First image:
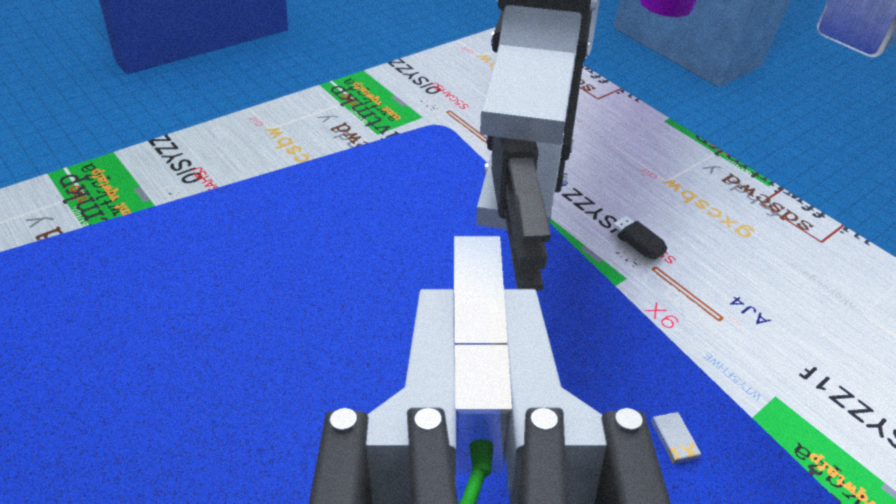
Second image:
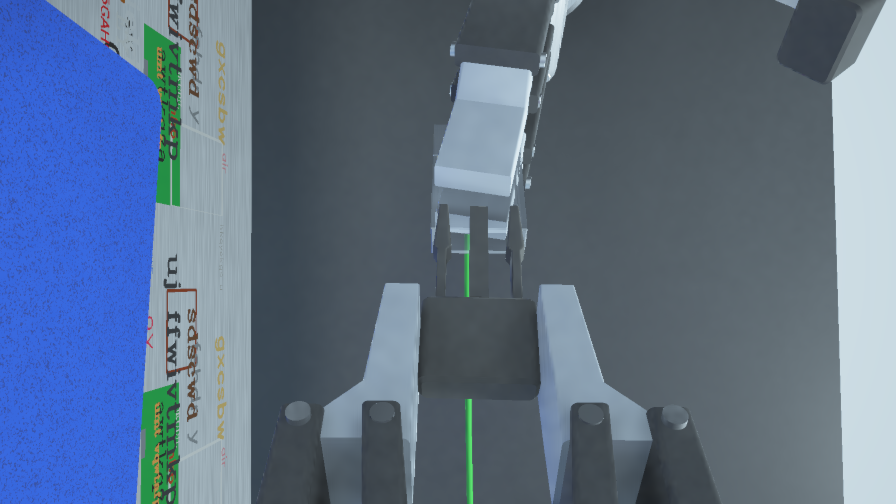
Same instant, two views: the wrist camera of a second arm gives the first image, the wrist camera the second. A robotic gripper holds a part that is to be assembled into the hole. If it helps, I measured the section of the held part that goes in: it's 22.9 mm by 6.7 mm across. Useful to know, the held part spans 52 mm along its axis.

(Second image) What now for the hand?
Tilt the part's rear end 4° toward the camera, pivoting on its leading end. Shift the part 15 mm away from the camera. Then slide it straight in.
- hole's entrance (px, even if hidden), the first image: (475, 272)
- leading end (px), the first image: (533, 264)
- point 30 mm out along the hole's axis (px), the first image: (472, 190)
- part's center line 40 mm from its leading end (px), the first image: (513, 162)
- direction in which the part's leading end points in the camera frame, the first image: [0.06, 0.73, -0.69]
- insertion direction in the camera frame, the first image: [0.00, 0.74, -0.67]
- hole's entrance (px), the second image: (478, 241)
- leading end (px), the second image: (478, 213)
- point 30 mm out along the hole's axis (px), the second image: (480, 329)
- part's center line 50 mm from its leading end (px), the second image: (478, 384)
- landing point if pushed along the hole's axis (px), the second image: (478, 204)
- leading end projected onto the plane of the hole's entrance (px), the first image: (534, 274)
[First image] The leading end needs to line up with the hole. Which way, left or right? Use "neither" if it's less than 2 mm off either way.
left
